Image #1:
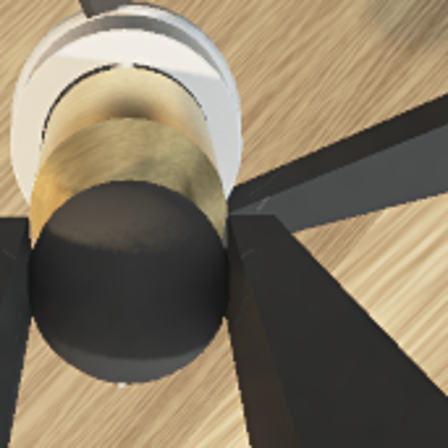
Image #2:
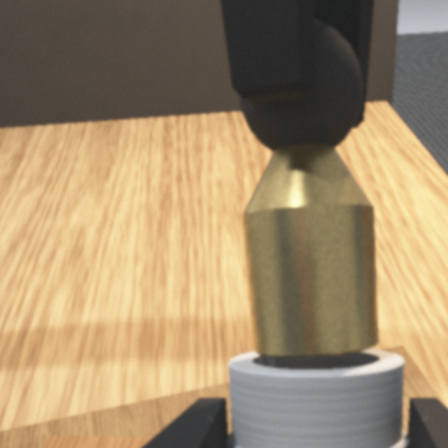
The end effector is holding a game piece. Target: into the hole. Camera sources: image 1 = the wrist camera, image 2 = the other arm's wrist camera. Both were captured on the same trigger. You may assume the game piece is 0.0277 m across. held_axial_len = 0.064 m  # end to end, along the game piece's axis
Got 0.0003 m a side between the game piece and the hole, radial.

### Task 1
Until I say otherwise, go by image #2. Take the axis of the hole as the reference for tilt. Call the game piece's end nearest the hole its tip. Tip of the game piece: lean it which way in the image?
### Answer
Left
